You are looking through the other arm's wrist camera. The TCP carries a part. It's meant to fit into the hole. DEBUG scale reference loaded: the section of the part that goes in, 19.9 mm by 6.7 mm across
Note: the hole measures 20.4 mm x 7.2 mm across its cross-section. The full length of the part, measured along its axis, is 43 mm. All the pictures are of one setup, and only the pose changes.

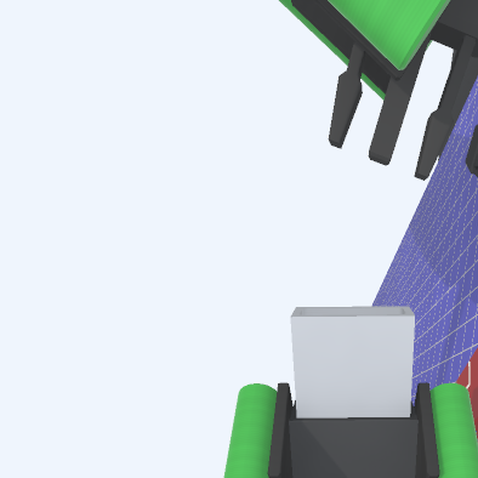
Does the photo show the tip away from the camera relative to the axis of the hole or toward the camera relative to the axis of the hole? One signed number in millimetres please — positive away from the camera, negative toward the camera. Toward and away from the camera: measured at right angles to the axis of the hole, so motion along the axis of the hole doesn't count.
0.9
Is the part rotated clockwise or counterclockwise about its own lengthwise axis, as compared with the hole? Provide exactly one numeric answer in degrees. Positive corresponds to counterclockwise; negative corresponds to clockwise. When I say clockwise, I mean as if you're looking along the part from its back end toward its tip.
-2
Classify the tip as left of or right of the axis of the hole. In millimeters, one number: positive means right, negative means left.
4.7
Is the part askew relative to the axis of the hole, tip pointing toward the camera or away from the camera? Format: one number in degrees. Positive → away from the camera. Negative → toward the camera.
-1
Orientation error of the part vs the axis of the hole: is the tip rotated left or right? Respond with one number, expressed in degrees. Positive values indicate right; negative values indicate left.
-19
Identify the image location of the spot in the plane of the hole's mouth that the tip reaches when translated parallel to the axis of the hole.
(376, 310)
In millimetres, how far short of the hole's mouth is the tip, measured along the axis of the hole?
25.6 mm

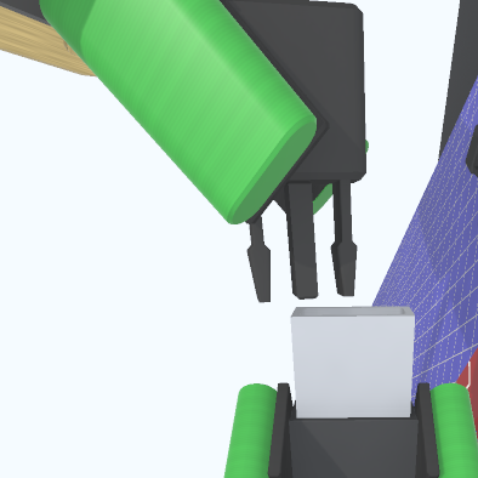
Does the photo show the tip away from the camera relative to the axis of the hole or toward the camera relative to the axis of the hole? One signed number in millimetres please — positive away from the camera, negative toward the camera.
-0.4
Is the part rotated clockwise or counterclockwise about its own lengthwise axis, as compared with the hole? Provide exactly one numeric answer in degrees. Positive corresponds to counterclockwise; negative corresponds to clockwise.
14
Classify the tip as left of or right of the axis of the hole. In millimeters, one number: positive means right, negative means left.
-9.1
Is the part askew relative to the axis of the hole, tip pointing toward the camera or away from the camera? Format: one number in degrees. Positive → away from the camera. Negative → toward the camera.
-2
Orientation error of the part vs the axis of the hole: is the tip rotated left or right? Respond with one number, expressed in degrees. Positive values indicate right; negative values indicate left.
1
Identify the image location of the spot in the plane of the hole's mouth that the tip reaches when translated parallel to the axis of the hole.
(306, 312)
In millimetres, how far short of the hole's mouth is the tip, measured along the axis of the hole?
2.8 mm

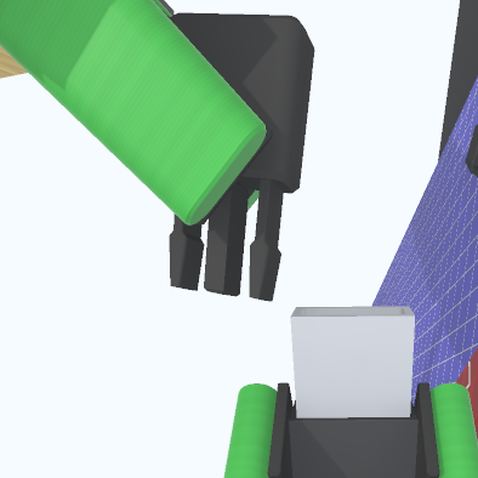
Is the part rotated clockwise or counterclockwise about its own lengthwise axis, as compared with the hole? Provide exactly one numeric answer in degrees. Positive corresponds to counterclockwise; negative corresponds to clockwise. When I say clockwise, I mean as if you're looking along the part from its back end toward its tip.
-14
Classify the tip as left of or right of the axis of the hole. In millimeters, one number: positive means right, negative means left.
-24.7
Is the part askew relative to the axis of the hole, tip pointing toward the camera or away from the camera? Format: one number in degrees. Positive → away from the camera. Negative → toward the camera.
-11
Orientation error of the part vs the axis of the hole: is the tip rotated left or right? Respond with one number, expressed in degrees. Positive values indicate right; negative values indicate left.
-10
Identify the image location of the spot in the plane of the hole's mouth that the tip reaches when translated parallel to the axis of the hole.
(224, 314)
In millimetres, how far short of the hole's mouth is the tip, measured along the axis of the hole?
3.8 mm

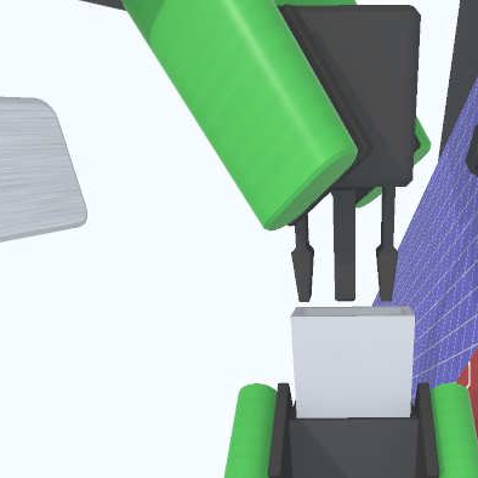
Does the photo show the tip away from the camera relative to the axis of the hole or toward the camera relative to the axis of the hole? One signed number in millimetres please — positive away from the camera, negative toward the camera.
2.2
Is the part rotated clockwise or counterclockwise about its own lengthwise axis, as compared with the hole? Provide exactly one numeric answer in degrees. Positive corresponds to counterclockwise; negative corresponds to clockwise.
0
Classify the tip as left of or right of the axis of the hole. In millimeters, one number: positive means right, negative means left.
-1.4
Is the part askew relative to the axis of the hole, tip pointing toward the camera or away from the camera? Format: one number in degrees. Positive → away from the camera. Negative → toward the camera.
3
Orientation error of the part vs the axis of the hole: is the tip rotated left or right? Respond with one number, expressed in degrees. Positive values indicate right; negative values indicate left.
0
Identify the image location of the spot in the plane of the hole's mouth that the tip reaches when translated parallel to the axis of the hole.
(345, 309)
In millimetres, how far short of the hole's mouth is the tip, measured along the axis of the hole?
2.1 mm

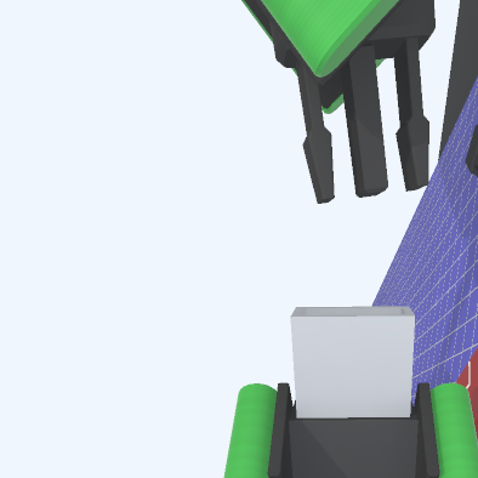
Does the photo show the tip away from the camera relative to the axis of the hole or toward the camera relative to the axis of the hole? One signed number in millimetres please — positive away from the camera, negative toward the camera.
-5.3
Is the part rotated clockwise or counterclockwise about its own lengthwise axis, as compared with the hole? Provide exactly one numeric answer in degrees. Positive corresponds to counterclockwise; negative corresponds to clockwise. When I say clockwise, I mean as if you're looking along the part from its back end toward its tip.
12
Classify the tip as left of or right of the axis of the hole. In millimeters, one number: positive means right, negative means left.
3.5
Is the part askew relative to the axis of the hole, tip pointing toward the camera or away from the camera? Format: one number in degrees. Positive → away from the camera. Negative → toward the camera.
-4
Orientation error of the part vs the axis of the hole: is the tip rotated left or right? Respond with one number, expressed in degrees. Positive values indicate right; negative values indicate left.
8
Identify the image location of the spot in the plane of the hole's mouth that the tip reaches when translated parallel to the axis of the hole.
(370, 316)
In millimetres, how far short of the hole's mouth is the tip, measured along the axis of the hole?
20.2 mm

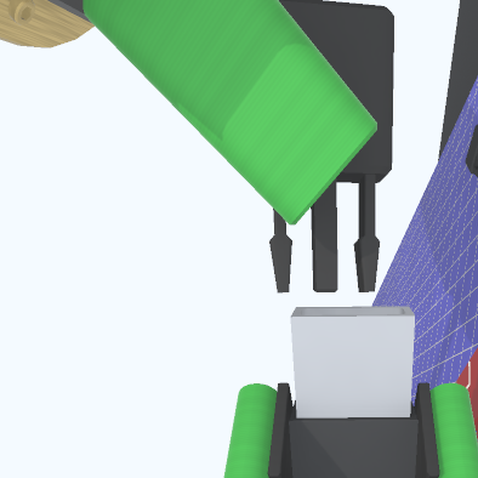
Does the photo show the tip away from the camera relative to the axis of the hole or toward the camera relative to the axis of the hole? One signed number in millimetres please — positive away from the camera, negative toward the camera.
-1.5
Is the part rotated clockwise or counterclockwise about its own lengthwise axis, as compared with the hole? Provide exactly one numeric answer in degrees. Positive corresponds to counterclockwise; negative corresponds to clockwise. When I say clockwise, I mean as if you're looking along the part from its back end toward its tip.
9
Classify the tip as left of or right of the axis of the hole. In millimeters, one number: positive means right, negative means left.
-5.2
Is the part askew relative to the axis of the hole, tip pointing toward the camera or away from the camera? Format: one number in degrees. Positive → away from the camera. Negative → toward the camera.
-8
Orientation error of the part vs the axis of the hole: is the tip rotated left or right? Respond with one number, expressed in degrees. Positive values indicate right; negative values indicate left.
0
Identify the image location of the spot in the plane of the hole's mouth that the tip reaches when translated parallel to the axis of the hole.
(326, 313)
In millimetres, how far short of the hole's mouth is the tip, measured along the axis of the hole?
3.9 mm

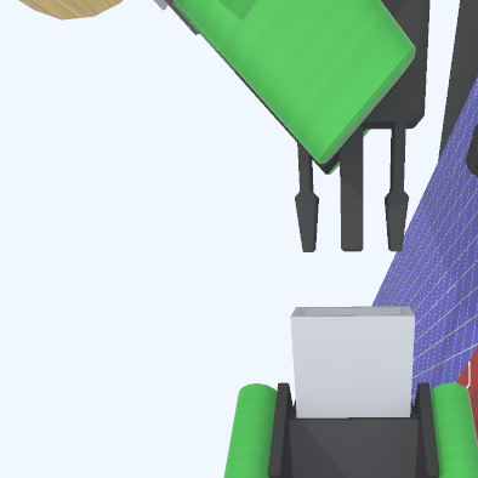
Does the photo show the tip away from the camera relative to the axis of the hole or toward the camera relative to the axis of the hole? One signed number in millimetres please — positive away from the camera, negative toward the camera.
0.0
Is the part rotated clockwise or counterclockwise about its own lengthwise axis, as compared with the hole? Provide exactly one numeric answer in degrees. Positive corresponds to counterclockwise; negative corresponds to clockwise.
0
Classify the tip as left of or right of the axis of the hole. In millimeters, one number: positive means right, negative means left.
0.0
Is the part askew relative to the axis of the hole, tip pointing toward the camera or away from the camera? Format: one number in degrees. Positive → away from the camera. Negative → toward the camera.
0
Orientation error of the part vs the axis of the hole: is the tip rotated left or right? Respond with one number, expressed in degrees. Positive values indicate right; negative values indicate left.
0
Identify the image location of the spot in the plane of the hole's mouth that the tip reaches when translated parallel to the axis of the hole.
(352, 311)
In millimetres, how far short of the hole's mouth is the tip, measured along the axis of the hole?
11.1 mm

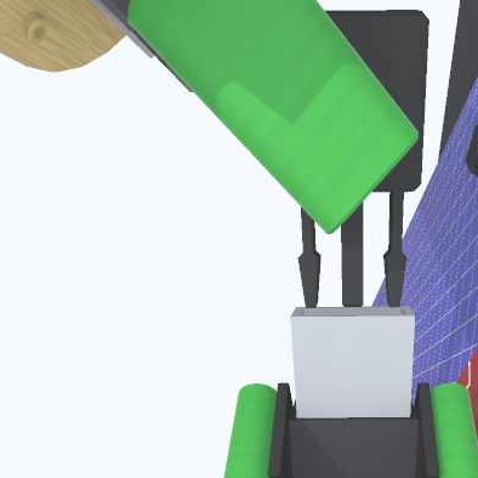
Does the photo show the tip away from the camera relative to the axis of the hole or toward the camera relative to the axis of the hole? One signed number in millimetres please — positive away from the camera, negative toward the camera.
0.0
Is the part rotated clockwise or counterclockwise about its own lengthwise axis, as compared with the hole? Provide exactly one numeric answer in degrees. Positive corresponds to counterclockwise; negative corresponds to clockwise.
0
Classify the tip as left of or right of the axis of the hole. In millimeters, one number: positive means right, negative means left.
0.0
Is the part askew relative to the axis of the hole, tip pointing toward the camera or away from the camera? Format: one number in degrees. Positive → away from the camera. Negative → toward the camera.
0
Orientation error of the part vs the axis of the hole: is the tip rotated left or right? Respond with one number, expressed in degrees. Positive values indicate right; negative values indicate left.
0
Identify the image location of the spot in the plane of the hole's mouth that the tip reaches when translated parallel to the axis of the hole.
(352, 311)
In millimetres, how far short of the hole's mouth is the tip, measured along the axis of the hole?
1.3 mm
